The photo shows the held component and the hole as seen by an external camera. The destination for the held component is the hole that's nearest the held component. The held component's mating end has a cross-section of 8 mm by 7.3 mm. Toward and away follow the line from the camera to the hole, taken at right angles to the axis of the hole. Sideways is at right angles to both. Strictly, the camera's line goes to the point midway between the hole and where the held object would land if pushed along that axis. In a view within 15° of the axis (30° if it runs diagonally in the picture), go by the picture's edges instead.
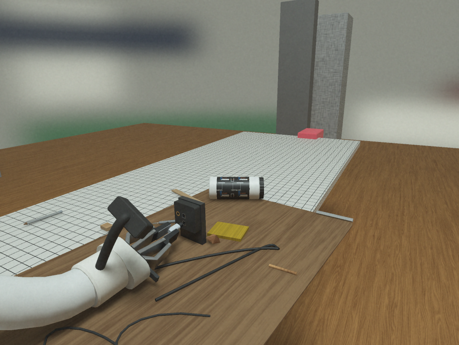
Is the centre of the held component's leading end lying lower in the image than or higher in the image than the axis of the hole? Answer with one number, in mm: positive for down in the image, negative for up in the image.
0.0
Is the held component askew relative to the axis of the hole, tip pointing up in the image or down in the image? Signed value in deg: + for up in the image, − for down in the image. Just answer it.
+5
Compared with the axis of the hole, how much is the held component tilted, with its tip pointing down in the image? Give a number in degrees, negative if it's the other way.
-5
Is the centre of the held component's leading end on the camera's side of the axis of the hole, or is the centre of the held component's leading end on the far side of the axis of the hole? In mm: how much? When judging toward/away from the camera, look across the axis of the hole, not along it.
Hard to tell from this view: probably between 5.0 mm to the camera's side and 9.0 mm to the far side. A closer look or another angle would help.
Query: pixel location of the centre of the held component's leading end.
[181, 224]
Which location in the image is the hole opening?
[184, 223]
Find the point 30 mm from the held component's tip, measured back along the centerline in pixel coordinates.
[171, 230]
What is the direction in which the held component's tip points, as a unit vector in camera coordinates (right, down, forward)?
[0.53, -0.28, 0.80]
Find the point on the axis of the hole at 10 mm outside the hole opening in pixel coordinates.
[180, 224]
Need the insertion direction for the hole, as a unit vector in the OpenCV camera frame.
[0.62, -0.24, 0.75]
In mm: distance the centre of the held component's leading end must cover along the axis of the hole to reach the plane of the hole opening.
Can't tell exactly from this far: probably 0 to 21 mm. A closer look would help.
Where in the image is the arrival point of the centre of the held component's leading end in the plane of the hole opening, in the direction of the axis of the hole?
[184, 223]
